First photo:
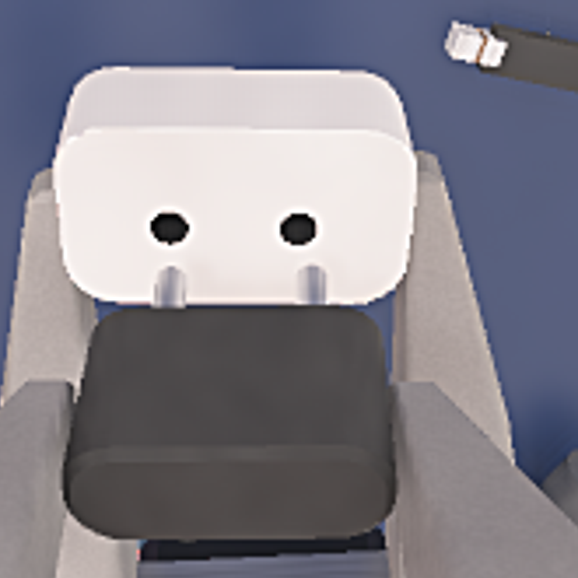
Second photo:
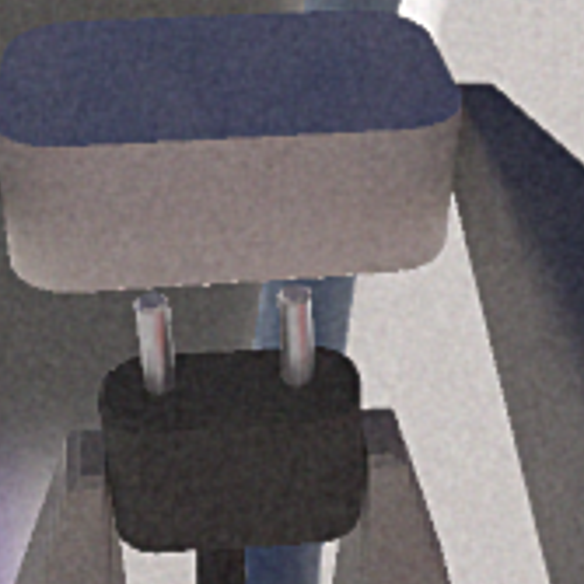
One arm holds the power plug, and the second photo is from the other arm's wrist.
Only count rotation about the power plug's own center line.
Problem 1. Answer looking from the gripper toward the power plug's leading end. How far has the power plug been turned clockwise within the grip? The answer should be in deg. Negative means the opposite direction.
-3

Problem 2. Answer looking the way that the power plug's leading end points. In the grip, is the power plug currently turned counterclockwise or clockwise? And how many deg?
counterclockwise, 3°
